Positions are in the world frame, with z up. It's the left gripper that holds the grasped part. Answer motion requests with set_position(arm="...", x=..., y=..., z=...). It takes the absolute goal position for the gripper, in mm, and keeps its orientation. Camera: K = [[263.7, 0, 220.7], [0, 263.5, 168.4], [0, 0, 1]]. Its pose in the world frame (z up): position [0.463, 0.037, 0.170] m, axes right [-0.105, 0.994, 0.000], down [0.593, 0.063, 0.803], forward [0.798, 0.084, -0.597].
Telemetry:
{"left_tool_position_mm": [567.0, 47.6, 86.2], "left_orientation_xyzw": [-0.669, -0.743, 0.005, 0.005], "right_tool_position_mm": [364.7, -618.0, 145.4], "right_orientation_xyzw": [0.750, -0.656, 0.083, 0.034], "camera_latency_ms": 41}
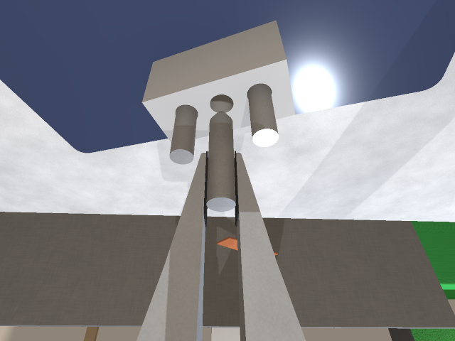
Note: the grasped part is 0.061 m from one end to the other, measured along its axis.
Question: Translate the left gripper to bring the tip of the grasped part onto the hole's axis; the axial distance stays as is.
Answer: set_position(arm="left", x=567.1, y=47.9, z=86.2)

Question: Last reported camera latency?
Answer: 41 ms
